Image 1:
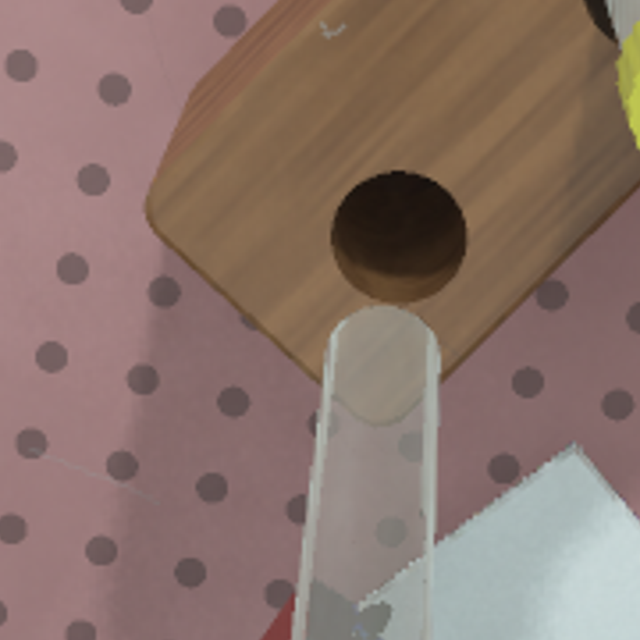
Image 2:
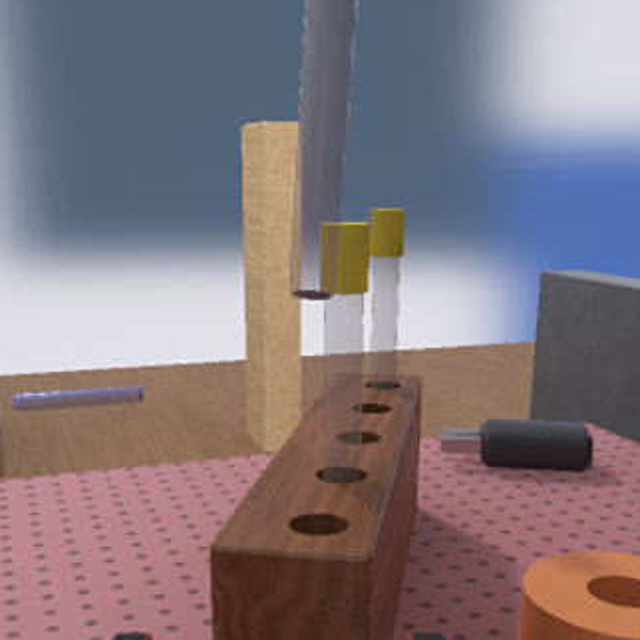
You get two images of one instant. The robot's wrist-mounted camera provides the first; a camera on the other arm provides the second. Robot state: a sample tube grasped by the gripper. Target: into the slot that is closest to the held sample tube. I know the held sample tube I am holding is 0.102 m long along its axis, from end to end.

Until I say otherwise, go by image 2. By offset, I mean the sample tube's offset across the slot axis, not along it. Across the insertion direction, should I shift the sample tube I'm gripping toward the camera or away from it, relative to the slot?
I should shift it toward the camera.

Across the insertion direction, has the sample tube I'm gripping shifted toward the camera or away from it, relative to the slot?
It has shifted away from the camera.

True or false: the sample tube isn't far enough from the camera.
False

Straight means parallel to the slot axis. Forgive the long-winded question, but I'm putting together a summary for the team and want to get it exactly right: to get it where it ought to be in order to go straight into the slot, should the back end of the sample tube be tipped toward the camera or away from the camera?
Away

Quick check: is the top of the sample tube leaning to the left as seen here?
No.

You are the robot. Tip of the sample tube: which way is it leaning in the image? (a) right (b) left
b

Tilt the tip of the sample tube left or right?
Right

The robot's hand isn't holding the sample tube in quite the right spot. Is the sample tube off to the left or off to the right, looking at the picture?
It's off to the left.

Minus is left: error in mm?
-1.5 mm
